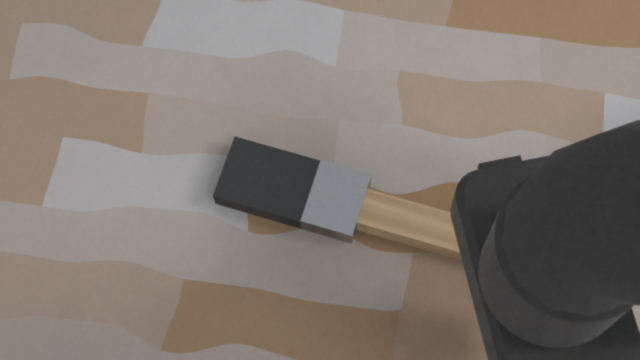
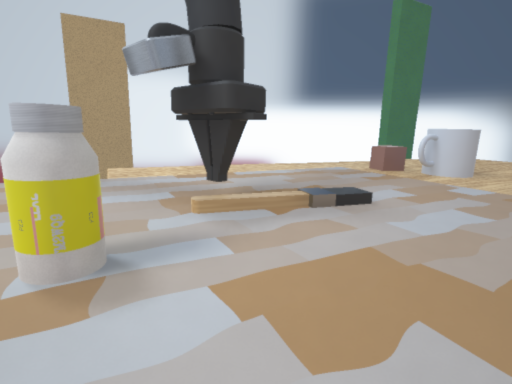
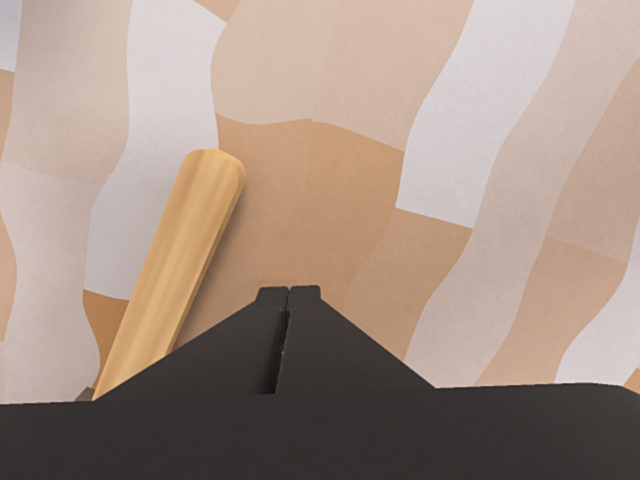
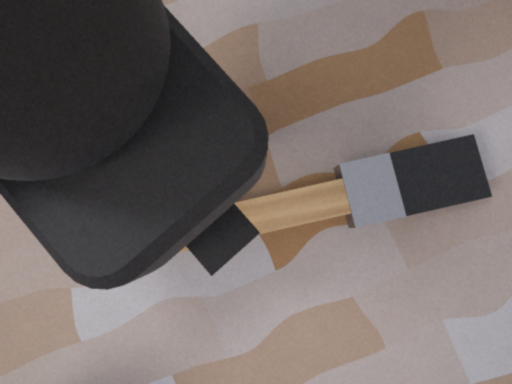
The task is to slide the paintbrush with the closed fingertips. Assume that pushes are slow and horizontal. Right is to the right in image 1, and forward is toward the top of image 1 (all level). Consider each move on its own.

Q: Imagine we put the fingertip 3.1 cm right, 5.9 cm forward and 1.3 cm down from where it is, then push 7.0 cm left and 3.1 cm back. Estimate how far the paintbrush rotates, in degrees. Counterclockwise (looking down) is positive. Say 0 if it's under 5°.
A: -30

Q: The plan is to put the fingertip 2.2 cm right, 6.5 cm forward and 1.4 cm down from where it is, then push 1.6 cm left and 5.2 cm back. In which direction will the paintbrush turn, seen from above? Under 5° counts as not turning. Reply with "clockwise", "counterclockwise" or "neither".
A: clockwise

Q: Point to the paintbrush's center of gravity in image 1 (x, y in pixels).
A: (378, 214)

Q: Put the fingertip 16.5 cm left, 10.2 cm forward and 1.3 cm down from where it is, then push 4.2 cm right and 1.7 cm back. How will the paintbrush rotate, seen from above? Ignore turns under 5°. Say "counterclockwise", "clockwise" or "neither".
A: neither

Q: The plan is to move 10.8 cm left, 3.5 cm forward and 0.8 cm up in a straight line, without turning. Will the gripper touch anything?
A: No

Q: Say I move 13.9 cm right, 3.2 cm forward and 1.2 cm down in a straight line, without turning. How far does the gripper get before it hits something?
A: About 13.0 cm

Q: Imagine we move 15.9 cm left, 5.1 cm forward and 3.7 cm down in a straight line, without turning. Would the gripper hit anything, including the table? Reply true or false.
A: true

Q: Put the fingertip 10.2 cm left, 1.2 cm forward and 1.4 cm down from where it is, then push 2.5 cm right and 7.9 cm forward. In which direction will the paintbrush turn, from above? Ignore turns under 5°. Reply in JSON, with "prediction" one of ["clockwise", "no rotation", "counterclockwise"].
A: {"prediction": "clockwise"}

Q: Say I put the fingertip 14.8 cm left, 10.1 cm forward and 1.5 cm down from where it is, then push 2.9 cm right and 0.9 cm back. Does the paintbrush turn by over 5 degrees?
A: No

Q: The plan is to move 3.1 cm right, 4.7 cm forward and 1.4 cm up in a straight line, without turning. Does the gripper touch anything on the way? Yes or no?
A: No

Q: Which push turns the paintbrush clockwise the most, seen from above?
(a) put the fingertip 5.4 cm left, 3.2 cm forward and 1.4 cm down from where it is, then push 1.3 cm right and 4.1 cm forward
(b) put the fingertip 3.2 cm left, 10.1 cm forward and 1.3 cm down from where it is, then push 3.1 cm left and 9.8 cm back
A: (b)

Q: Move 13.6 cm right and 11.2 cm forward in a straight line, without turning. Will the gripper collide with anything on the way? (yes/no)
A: yes

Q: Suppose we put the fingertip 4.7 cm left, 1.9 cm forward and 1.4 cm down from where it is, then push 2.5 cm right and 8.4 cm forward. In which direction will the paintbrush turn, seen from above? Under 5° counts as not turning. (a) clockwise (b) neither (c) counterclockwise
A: c

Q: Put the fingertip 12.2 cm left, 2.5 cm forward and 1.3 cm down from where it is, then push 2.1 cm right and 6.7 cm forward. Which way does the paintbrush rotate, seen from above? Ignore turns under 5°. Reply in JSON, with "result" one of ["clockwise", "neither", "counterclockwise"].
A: {"result": "clockwise"}

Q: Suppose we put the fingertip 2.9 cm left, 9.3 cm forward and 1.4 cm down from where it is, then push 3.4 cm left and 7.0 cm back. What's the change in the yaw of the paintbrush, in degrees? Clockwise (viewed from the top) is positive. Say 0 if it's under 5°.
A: 39

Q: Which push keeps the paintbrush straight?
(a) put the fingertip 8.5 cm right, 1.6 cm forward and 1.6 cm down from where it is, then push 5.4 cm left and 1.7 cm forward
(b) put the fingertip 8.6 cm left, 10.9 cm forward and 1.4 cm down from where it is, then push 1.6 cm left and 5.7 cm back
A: (a)
